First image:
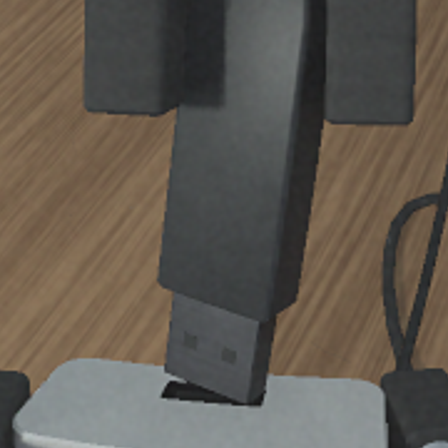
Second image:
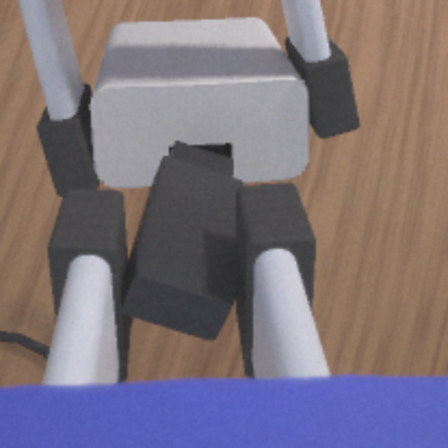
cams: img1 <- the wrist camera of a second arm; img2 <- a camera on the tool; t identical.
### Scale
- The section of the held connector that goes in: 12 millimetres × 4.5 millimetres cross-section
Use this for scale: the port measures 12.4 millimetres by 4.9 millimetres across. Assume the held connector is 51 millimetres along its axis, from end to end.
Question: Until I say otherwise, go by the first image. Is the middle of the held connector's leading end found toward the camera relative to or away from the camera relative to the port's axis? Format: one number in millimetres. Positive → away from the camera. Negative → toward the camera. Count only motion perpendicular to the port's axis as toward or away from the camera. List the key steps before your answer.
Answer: The first image: tip at (213,382), port at (213,393)
The second image: tip at (201,159), port at (200,155)
Let g be the gap along the axis, d the offset away from the first image's camera, and s the offset to the right in the first image
s ≈ 0.0 mm
In the first image it looks 1.4 mm out along the axis: 0.88 g + 0.47 d = 1.4
In the second image it looks 0.7 mm out along the axis: 0.4 g + 0.91 d + 0.07 s = 0.7
Solving: g = 1.5 mm, d = 0.1 mm
Final answer: 0.1
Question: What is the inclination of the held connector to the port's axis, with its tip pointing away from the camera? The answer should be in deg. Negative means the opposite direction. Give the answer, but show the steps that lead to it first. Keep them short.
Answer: If it were straight, the held connector would be seen about 62° from end-on
It's seen about 61° from end-on
Its rear end leans 62 - 61 = 1° toward the camera, so its tip points away from the camera
Final answer: 1
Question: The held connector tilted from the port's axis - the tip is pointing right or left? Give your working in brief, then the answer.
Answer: Tip at (213,382)
30 mm back along its center line: (245,149)
If it were straight, that would be at (214,146)
The difference has a component of 30.7 px right
At about 8.88 px/mm, that's 30.7 / 8.88 = 3.5 mm
Its rear end leans asin(3.5 / 30) = 7° that way, so its tip points left
Final answer: left
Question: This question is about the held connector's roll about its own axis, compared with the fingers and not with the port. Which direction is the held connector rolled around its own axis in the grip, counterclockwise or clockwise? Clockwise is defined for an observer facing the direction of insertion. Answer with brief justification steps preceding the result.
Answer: Across its tip, its midline runs from (172,366) to (256,399)
Square in the fingers, that would run from (165,373) to (262,391)
So it's rolled about 21° clockwise
Final answer: clockwise
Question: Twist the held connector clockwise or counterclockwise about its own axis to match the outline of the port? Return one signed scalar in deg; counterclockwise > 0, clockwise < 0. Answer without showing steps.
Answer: 21
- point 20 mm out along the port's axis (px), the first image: (214,243)
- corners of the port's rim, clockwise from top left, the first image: (168,380), (266,388), (261,407), (159,397)
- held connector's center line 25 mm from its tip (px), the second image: (191,219)
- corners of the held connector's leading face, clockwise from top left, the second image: (175,139), (234,159), (226,178), (168,158)
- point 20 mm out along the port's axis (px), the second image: (207,201)
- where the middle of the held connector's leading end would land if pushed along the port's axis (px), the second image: (200,156)
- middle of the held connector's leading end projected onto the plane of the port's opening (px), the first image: (213,393)
